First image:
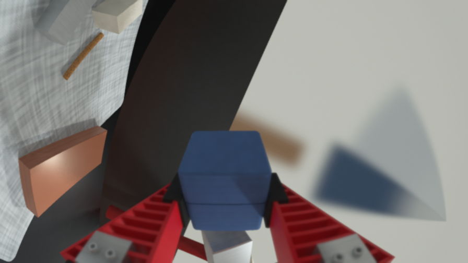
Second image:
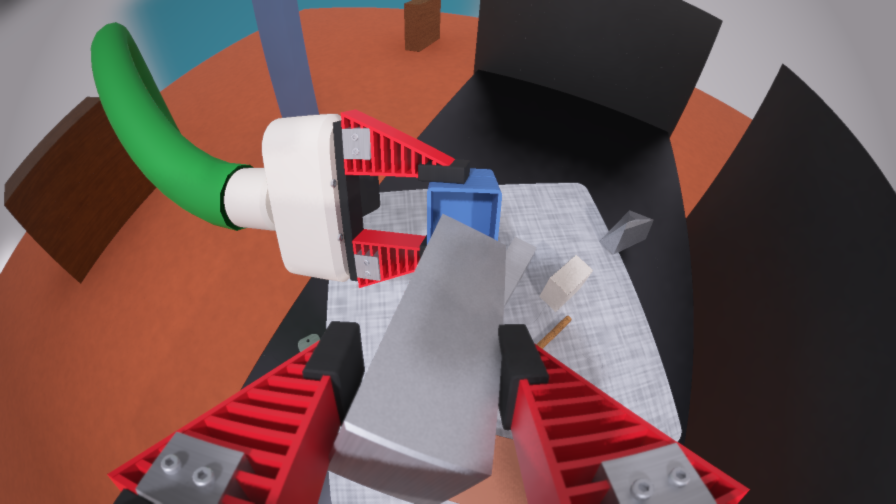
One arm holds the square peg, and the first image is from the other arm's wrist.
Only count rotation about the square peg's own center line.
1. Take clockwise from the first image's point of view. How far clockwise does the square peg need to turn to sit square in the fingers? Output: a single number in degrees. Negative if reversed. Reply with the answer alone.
23
